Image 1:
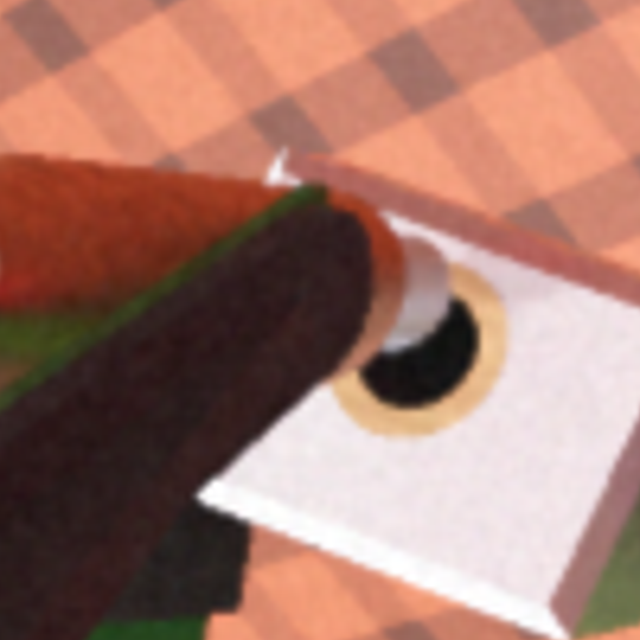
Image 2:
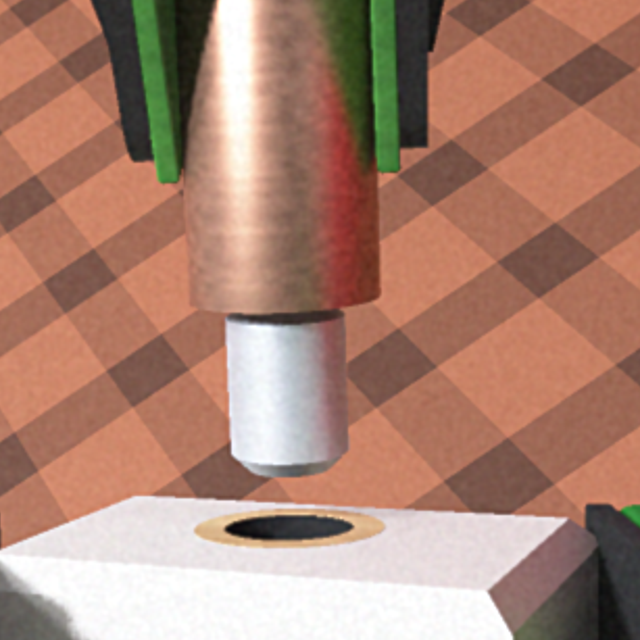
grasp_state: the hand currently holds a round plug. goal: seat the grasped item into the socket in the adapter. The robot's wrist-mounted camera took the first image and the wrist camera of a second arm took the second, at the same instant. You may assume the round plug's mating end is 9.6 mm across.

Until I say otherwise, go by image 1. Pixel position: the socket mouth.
[418, 347]
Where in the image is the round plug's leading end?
[402, 290]
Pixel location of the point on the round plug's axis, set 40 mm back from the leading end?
[56, 282]
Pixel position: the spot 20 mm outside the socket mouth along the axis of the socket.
[279, 332]
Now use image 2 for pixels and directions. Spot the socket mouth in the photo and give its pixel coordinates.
[288, 527]
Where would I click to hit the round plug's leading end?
[290, 467]
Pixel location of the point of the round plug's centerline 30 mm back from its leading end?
[277, 96]
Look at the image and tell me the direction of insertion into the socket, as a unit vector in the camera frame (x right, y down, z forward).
[0.04, 0.99, 0.13]
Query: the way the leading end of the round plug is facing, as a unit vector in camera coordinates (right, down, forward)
[0.06, 0.98, 0.20]
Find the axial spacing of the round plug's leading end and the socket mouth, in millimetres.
4.1 mm
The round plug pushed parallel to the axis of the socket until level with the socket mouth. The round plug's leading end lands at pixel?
[292, 516]
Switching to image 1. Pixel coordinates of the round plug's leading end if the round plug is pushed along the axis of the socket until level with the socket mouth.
[427, 294]
